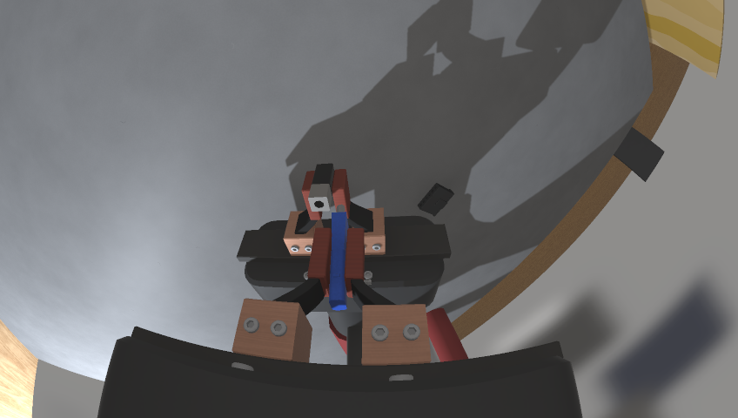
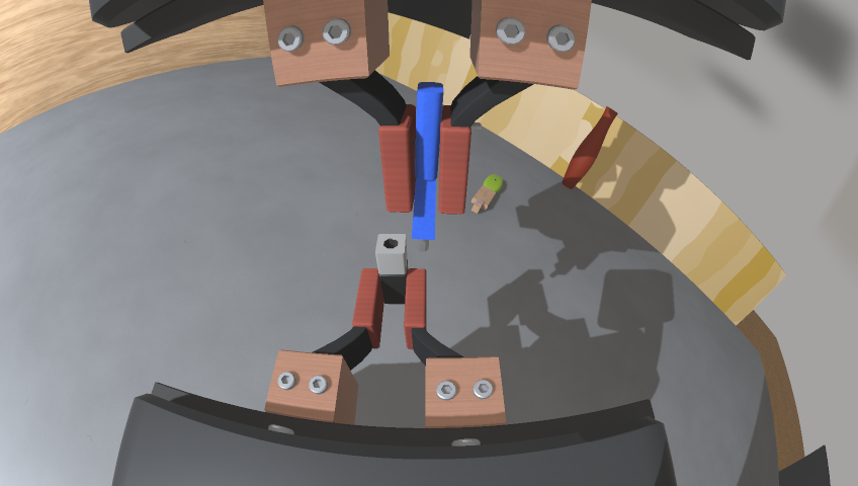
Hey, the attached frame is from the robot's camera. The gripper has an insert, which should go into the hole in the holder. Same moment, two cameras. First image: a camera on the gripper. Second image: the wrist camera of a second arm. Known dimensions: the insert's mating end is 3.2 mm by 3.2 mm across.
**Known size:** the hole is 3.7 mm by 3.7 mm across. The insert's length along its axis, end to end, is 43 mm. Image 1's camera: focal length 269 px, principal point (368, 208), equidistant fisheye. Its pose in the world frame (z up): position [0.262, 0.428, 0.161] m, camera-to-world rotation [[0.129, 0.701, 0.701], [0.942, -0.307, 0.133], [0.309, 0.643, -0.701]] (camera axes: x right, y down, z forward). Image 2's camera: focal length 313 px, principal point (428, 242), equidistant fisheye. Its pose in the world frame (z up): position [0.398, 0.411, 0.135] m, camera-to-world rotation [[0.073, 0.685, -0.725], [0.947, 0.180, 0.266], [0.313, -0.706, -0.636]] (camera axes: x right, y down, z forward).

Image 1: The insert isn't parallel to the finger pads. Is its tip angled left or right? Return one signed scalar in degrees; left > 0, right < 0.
3
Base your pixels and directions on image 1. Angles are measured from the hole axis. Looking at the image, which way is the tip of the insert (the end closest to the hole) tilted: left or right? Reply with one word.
left
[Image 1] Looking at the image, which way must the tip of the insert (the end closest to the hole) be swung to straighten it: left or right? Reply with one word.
right
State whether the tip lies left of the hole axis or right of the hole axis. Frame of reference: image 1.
Right
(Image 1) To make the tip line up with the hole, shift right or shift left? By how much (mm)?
Left, 9.0 mm
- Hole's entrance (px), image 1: (319, 204)
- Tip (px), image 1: (340, 207)
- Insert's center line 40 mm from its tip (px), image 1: (338, 296)
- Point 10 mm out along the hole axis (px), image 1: (315, 222)
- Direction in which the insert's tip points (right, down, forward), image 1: [-0.05, -0.71, 0.70]
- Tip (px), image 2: (422, 247)
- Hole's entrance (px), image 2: (390, 243)
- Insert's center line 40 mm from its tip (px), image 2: (429, 101)
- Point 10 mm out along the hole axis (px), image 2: (387, 215)
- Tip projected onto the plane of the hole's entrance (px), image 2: (422, 248)
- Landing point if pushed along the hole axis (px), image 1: (340, 206)
